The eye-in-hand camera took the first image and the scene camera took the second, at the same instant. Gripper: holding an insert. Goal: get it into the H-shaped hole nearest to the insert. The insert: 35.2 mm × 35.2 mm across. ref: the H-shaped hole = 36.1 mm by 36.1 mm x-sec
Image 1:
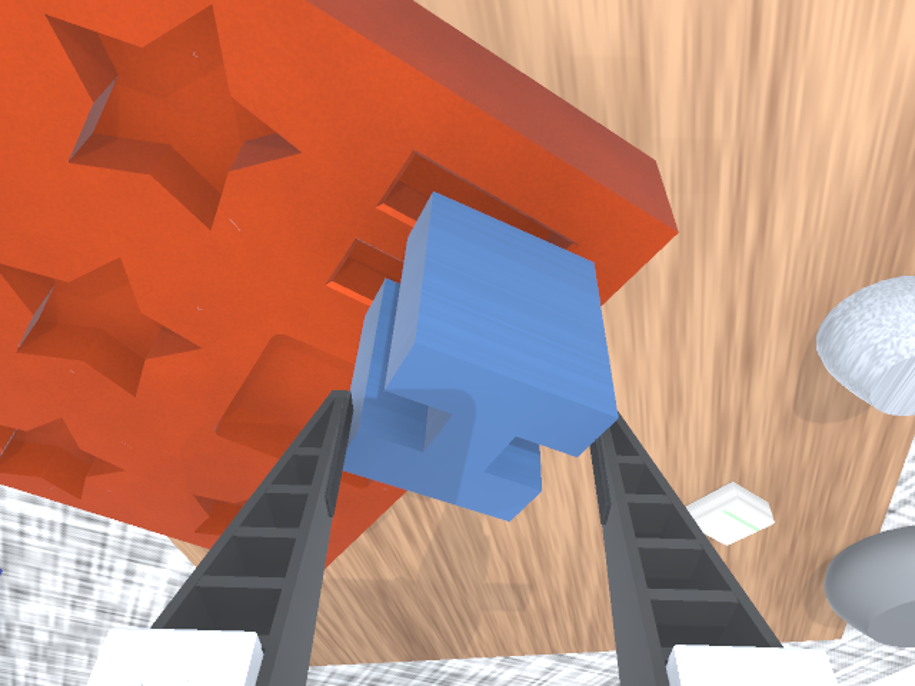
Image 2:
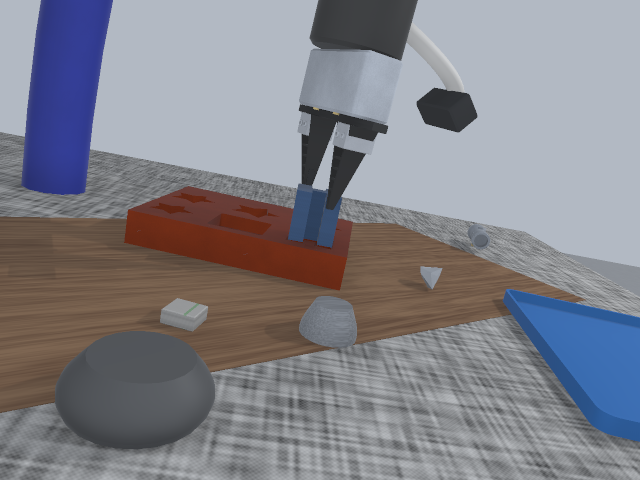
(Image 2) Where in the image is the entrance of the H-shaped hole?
(311, 239)
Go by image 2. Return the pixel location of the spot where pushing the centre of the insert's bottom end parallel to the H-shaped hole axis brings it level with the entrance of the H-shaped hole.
(309, 240)
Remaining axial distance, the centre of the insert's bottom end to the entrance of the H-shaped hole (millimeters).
2.5 mm
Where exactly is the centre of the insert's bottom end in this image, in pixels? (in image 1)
(474, 290)
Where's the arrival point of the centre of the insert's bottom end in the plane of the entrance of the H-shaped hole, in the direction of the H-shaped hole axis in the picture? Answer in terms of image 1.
(474, 282)
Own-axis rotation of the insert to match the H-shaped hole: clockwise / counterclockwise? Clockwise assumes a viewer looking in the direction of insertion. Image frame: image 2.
Clockwise
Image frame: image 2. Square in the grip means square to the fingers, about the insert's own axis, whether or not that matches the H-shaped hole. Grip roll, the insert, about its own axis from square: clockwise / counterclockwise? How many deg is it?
26° clockwise
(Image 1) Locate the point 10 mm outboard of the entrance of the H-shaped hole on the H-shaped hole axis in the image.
(445, 297)
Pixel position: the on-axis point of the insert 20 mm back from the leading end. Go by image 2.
(314, 214)
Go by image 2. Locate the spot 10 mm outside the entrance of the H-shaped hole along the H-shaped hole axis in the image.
(313, 227)
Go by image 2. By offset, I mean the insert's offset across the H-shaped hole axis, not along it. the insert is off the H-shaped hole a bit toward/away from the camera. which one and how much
toward, 6.9 mm
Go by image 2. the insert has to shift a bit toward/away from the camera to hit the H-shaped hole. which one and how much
away, 6.9 mm
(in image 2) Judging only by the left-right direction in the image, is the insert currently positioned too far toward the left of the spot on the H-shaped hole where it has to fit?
Yes
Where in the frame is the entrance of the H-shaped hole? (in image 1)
(448, 265)
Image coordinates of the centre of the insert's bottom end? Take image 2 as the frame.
(310, 238)
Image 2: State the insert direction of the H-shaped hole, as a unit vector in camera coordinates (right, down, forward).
[-0.20, 0.95, 0.24]
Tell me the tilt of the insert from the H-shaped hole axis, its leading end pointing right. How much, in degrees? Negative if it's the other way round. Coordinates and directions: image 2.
0
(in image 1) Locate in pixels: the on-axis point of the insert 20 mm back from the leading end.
(472, 359)
